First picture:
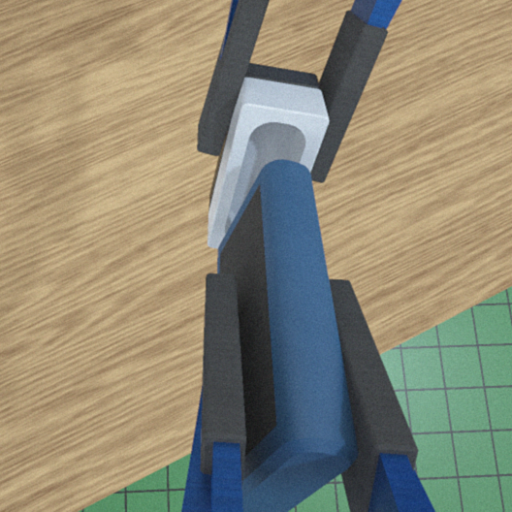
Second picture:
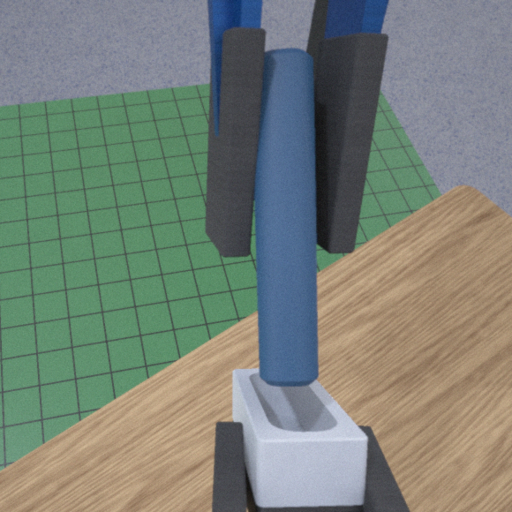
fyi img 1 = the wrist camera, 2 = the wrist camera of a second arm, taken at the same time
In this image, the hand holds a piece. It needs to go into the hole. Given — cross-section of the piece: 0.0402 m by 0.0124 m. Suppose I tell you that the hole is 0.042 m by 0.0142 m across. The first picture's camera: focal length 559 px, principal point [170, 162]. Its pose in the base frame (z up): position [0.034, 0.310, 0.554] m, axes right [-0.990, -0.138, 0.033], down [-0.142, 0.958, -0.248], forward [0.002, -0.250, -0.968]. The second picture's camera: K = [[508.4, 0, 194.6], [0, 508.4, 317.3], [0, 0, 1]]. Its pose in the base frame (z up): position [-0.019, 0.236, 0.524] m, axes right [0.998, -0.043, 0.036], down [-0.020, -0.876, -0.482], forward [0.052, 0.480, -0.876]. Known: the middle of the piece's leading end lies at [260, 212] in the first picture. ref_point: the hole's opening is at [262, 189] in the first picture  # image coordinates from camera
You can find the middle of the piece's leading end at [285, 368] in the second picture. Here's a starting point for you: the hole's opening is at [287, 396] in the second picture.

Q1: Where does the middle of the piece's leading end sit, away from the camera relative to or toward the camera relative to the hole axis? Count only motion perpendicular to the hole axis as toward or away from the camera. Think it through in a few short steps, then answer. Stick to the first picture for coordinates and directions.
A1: The first picture: leading end at [260, 212], hole at [262, 189]
The second picture: leading end at [285, 368], hole at [287, 396]
Let g be the gap along the axis, d the offset away from the first picture's camera, and s the offset to the right in the first picture
s ≈ -0.9 mm
In the first picture it looks 6.0 mm out along the axis: 0.63 g + 0.78 d = 6.0
In the second picture it looks 6.6 mm out along the axis: 0.95 g + 0.28 d - 0.16 s = 6.6
Solving: g = 5.9 mm, d = 2.9 mm
Answer: Away

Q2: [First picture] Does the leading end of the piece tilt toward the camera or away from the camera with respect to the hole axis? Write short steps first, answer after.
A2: Leading end at [260, 212]
50 mm back along its center line: [273, 400]
If it were straight, that would be at [272, 388]
The difference has a component of 13.5 px away from the camera
At about 2.98 px/mm, that's 13.5 / 2.98 = 4.5 mm
Its back end leans asin(4.5 / 50) = 5° that way, so its leading end points toward the camera
Answer: Toward

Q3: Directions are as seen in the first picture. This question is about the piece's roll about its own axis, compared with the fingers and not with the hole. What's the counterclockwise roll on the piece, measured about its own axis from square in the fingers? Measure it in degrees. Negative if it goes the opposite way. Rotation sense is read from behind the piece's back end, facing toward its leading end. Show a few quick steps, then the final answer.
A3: Across its leading end, its midline runs from [243, 208] to [277, 216]
Square in the fingers, that would run from [242, 211] to [279, 213]
So it's rolled about 17° clockwise
Answer: -17

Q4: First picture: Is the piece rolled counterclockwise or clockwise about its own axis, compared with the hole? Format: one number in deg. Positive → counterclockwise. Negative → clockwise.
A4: -9
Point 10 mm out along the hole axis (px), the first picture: [264, 214]
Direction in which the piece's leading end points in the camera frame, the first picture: [0.07, -0.66, 0.75]
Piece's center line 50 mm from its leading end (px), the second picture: [280, 156]
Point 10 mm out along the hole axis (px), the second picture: [288, 355]
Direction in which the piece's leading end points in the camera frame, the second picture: [0.04, 0.99, 0.09]
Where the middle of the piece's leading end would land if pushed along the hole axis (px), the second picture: [284, 392]
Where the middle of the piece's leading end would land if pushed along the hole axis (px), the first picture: [259, 198]
